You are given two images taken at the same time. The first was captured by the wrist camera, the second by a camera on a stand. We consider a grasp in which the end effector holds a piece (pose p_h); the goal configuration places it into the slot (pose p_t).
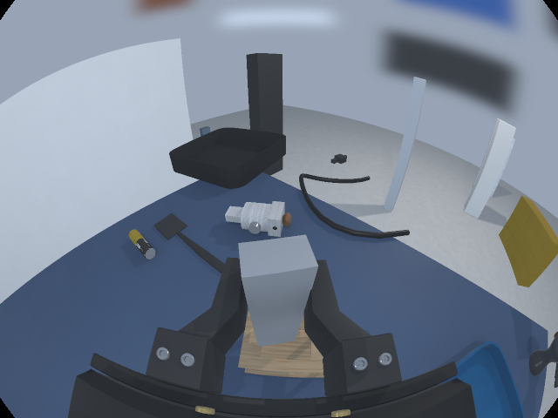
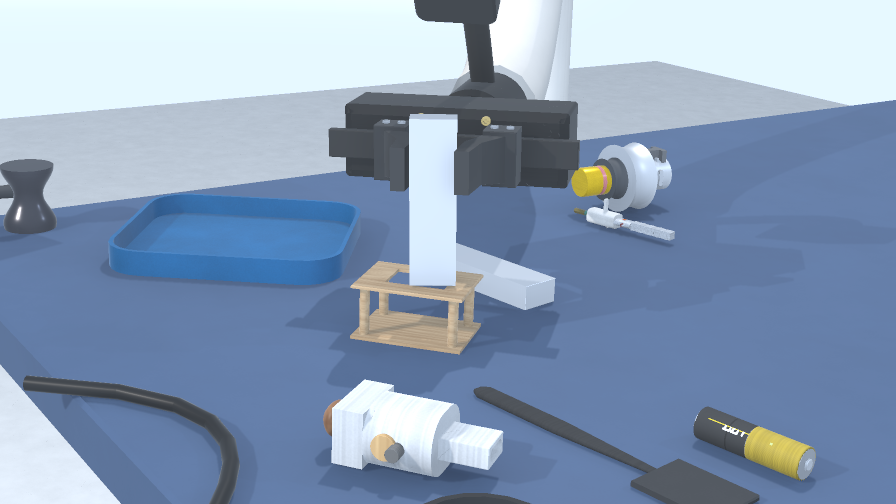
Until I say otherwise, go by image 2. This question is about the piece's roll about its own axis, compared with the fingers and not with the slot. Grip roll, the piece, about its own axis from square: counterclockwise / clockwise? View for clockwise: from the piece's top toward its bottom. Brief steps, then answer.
Across its bottom, its midline runs from (409, 281) to (455, 281)
Square in the fingers, that would run from (410, 279) to (455, 283)
So it's rolled about 12° counterclockwise
Answer: counterclockwise

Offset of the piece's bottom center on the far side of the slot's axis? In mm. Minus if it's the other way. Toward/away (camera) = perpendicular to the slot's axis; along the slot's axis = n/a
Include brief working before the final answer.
Image 2: bottom at (432, 281), slot at (420, 278)
Image 1: bottom at (274, 334), slot at (286, 343)
Let g be the gap along the axis, d the offset away from image 2's camera, and s the offset to the right in image 2
s ≈ 5.9 mm
In image 2 it looks -1.1 mm out along the axis: 0.94 g + 0.33 d = -1.1
In image 1 it looks 5.4 mm out along the axis: 0.26 g - 0.92 d - 0.28 s = 5.4
Solving: g = 1.4 mm, d = -7.3 mm
Answer: -7.3

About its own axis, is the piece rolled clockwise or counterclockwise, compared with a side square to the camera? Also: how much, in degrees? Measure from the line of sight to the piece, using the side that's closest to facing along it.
1 degree clockwise

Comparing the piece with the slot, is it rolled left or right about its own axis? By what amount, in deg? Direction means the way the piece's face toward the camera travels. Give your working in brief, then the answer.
Across its bottom, its midline runs from (409, 281) to (455, 281)
Matched to the slot, that would run from (410, 279) to (454, 283)
So it's rolled about 16° right
Answer: 16 degrees right

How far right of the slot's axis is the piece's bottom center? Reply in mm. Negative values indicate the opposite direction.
5.9

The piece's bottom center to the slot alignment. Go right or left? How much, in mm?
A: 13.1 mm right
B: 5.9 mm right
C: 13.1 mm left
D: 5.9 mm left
D

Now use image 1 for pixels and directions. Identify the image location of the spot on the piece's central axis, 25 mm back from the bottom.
(275, 321)

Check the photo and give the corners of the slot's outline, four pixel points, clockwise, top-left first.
(263, 326), (311, 329), (310, 360), (259, 357)

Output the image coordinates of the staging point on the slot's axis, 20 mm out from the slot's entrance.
(287, 334)

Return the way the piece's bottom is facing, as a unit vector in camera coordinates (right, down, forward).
[-0.02, 0.78, 0.63]

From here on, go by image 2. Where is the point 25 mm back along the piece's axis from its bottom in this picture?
(432, 232)

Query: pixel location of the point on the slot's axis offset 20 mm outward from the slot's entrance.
(422, 240)

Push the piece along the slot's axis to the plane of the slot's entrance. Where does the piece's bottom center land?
(432, 284)

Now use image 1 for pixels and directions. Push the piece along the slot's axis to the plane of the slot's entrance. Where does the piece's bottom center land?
(274, 335)

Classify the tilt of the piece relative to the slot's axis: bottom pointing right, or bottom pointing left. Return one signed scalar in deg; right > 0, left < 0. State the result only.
-2

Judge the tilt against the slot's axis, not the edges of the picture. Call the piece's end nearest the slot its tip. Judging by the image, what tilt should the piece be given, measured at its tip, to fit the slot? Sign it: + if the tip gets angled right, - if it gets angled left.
2°
